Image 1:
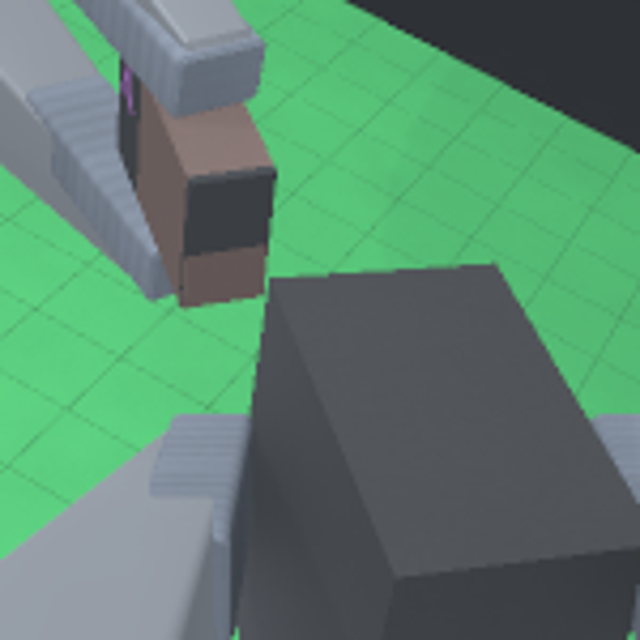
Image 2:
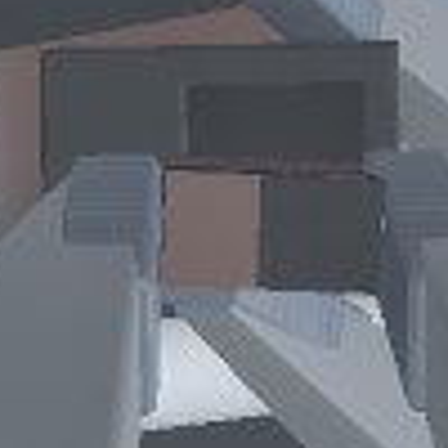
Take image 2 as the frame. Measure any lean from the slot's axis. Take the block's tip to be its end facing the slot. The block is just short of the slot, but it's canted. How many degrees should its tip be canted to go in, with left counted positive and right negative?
-6°

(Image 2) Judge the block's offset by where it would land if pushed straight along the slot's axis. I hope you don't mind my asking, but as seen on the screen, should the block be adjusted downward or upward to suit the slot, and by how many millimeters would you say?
Upward, 7.7 mm

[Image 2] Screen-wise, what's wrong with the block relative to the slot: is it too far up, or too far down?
It's too far down on the screen.

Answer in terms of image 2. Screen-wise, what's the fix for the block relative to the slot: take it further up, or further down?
Take it further up on the screen.

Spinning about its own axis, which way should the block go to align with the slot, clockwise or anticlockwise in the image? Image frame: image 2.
It should go anticlockwise.

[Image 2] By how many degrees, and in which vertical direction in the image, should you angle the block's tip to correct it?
4° down

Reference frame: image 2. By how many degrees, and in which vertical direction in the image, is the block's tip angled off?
4° up

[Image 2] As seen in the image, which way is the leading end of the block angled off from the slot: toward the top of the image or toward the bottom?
top

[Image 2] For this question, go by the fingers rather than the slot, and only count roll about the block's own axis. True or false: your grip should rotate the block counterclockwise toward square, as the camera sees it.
True
